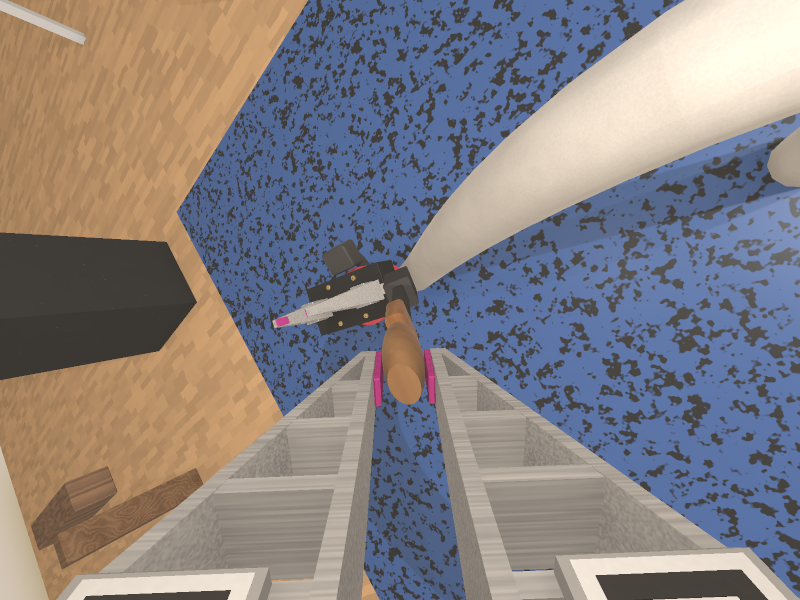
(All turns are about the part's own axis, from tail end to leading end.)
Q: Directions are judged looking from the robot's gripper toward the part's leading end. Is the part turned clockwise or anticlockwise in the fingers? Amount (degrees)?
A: 20 degrees anticlockwise
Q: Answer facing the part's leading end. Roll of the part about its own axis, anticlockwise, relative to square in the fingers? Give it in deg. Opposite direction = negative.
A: -20
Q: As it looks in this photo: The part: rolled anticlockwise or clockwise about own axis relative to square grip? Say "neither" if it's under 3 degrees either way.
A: anticlockwise
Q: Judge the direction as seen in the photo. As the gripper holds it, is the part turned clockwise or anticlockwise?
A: anticlockwise
